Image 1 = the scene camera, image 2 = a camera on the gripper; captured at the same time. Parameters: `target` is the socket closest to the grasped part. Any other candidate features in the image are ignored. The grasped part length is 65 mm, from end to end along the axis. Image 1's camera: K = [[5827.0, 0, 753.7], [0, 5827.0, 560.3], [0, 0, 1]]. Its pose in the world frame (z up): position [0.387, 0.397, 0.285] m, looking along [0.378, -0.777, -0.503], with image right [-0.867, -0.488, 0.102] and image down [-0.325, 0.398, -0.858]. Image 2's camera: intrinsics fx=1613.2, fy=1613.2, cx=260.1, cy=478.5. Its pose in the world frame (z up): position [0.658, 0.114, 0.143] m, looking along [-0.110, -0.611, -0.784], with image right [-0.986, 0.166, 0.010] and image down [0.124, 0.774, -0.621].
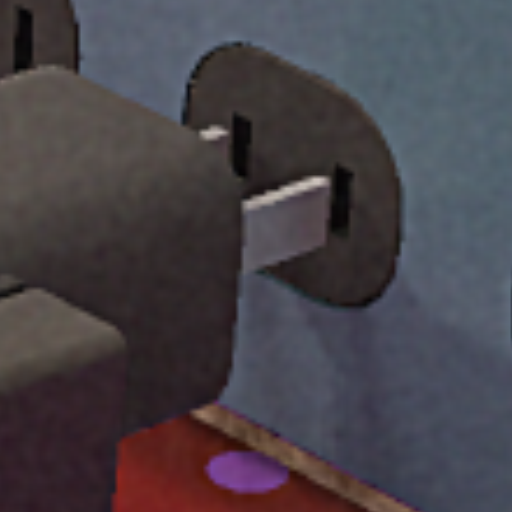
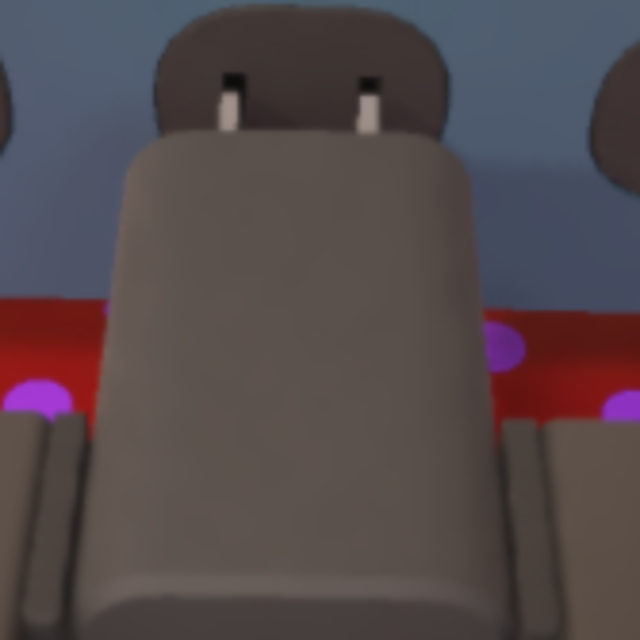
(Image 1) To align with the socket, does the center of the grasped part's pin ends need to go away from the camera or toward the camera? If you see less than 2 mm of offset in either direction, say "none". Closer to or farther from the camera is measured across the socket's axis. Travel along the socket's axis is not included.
none
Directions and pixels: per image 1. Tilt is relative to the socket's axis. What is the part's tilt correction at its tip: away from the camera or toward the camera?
The tip needs 2° toward the camera.
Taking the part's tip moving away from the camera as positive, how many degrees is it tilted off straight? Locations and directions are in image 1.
2°
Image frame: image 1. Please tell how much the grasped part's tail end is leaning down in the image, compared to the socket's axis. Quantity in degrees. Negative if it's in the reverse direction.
-2
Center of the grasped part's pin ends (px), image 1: [273, 184]
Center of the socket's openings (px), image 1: [290, 177]
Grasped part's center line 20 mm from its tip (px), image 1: [114, 239]
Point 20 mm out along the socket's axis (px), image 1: [131, 241]
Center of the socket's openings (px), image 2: [301, 106]
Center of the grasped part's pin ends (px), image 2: [298, 121]
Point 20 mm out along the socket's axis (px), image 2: [299, 254]
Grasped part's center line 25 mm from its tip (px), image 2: [295, 303]
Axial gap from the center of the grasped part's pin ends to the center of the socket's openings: 2 mm
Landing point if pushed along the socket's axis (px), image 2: [299, 107]
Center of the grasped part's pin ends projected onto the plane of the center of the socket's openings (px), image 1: [288, 178]
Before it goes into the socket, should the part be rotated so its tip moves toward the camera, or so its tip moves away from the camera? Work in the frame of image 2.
It should be rotated so its tip moves toward the camera.
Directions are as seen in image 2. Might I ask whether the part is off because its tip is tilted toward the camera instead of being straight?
No
